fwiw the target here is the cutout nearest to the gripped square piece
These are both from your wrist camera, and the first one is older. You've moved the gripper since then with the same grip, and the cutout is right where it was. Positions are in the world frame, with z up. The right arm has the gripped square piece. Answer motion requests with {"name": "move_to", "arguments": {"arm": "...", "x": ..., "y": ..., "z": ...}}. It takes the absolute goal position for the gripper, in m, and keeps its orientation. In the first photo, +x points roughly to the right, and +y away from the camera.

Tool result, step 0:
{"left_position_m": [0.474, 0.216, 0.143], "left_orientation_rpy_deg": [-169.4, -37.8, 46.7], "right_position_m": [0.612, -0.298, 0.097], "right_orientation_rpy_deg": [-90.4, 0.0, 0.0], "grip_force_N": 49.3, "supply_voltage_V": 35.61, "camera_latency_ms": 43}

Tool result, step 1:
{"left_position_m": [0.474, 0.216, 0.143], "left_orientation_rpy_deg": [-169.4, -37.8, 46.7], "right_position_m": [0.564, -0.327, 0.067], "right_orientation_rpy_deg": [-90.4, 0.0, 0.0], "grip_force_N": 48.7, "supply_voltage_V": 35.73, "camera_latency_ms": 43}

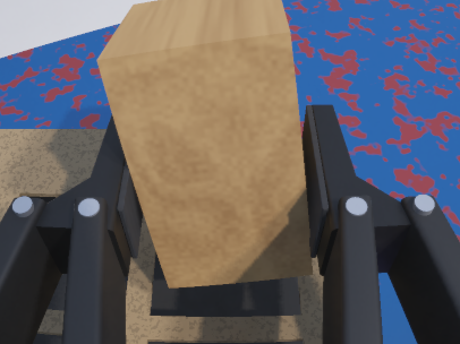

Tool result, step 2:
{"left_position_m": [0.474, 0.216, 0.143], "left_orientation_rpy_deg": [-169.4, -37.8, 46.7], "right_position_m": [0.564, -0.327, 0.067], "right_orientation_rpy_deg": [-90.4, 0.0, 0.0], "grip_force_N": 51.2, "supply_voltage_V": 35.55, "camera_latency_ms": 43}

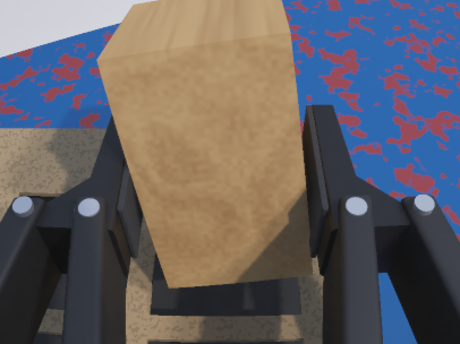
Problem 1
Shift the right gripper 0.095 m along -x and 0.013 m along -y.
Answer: {"name": "move_to", "arguments": {"arm": "right", "x": 0.469, "y": -0.340, "z": 0.067}}
